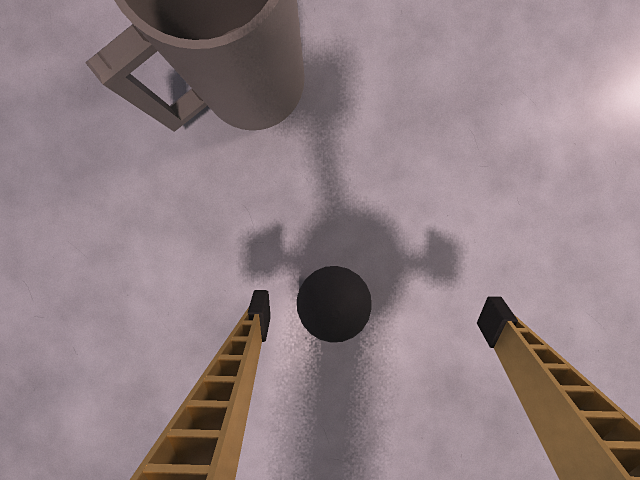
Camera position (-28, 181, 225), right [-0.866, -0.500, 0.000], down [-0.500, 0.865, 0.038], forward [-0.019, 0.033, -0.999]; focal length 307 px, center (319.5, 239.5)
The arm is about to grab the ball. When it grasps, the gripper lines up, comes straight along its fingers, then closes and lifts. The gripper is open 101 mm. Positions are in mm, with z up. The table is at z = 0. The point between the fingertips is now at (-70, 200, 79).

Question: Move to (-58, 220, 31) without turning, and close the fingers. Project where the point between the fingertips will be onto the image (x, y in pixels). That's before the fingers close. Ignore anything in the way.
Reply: (329, 303)

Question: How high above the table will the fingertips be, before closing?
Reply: 31 mm

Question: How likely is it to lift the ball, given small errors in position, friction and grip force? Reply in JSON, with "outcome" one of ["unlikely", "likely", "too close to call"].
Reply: {"outcome": "likely"}

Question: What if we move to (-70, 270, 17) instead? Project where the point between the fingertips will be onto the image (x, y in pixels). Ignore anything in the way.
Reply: (308, 370)
